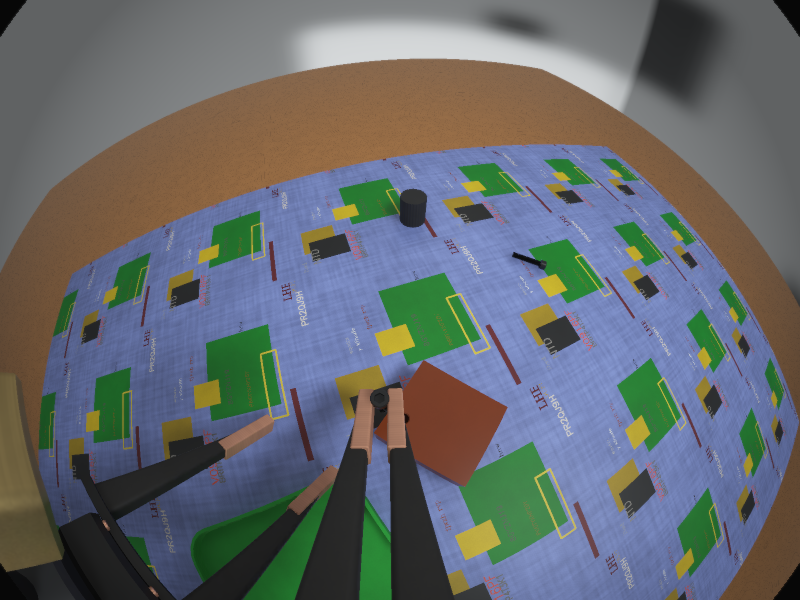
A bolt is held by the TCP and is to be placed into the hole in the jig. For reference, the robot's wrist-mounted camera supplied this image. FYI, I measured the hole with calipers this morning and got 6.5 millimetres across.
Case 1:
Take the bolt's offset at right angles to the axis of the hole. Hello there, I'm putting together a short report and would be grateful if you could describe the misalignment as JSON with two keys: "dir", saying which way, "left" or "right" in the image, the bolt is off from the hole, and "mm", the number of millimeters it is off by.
{"dir": "left", "mm": 12.1}
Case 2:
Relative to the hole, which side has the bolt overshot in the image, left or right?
Left
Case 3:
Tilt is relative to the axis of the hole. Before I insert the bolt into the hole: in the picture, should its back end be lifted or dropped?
Lifted
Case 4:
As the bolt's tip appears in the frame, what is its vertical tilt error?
Tip tilted up
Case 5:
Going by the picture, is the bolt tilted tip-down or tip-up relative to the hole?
tip-up
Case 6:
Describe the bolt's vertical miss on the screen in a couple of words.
Too far up
